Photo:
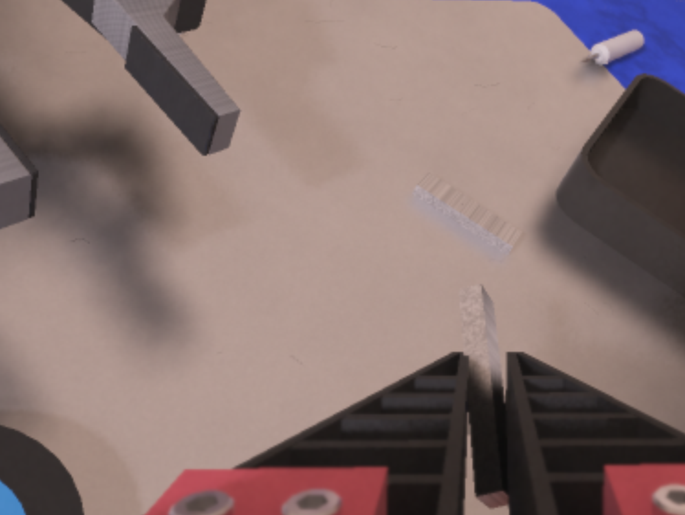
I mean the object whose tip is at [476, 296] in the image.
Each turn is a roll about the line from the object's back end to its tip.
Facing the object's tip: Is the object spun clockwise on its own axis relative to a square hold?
Yes
